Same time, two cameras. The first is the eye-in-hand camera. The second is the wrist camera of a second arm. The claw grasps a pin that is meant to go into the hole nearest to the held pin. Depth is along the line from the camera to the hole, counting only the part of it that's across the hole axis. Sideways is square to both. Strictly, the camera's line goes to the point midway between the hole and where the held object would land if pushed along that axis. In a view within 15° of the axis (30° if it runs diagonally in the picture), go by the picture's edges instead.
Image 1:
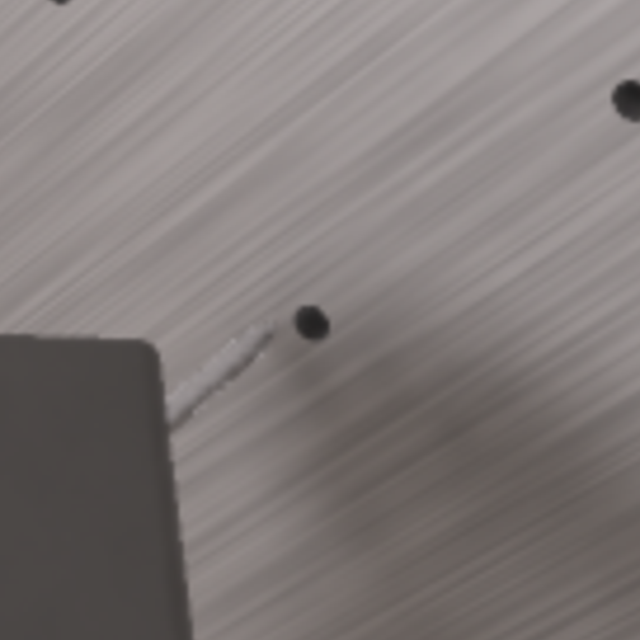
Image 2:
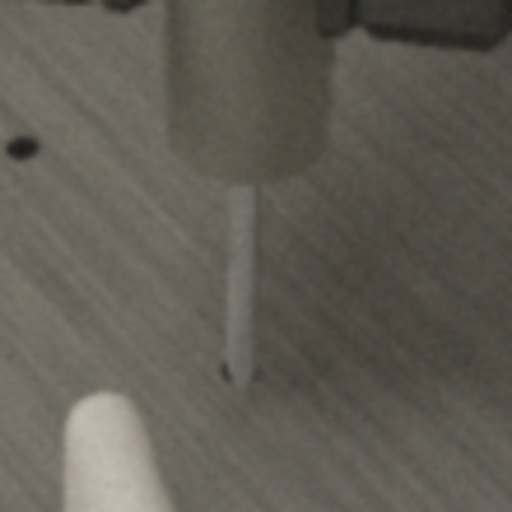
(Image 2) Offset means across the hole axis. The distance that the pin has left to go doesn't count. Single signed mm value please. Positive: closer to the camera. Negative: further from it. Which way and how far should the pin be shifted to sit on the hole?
-2.7
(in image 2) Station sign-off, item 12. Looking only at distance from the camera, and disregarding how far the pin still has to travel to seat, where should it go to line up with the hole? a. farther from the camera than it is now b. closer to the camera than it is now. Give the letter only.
a
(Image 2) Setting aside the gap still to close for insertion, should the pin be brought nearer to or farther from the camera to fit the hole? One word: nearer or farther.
farther
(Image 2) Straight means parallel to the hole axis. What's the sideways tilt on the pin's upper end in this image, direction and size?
Right, 1.9°
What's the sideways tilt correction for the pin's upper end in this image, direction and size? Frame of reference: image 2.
Left, 1.9°
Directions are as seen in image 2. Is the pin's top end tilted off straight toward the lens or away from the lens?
Toward the lens, 2.3 degrees.
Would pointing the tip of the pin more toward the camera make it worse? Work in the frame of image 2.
No
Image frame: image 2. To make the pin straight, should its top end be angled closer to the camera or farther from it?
It should be angled farther from the camera.
